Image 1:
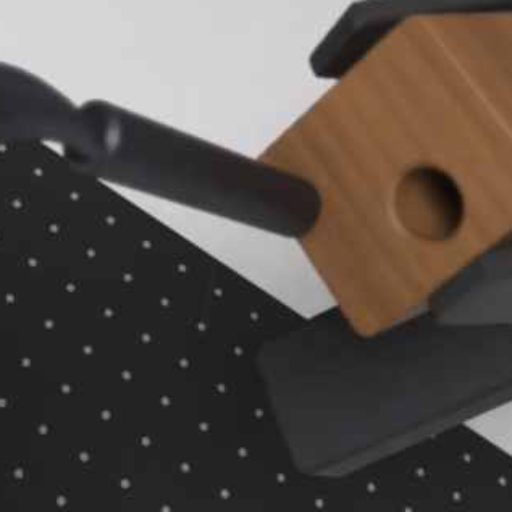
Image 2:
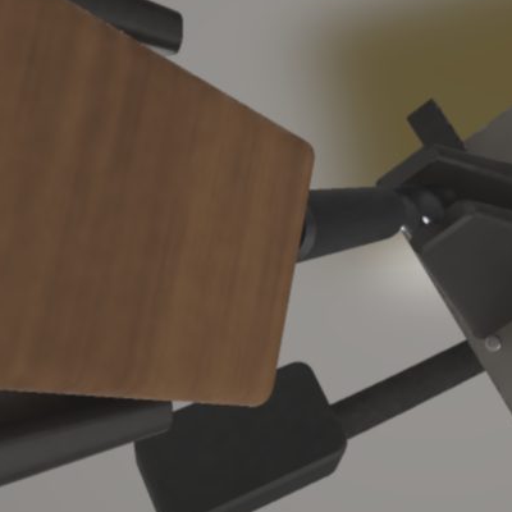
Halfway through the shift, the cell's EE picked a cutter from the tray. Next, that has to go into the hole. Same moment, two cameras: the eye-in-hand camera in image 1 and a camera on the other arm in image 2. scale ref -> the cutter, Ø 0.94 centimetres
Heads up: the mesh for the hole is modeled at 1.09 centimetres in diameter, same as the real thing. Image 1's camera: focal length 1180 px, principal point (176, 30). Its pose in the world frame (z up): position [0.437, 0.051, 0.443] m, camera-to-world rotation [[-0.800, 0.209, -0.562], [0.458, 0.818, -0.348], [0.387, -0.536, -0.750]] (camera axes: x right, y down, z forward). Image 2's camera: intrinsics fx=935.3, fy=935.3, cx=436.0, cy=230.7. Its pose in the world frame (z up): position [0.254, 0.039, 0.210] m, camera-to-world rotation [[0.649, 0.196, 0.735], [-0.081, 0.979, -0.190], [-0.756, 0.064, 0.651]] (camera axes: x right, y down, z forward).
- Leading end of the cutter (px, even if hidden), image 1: (297, 208)
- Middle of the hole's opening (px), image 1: (424, 205)
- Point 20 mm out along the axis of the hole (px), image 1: (352, 226)
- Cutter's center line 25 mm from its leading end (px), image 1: (202, 175)
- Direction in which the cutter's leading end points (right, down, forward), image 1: [0.60, 0.30, 0.74]
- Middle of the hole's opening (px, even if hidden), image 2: (138, 304)
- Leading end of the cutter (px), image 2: (277, 229)
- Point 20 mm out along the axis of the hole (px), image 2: (228, 322)
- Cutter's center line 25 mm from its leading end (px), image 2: (338, 219)
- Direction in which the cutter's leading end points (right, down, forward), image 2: [-0.20, 0.06, -0.98]
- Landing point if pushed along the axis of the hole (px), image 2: (271, 227)
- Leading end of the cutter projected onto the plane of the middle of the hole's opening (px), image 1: (302, 207)

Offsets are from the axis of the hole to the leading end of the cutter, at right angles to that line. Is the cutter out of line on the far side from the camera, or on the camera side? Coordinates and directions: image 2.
On the camera side, 16 mm.

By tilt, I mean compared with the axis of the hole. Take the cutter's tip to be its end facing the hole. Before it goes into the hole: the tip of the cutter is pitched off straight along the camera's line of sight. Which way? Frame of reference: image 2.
Toward the lens

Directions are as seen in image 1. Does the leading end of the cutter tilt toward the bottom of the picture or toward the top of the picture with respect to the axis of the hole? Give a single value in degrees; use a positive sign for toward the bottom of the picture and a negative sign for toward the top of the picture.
18
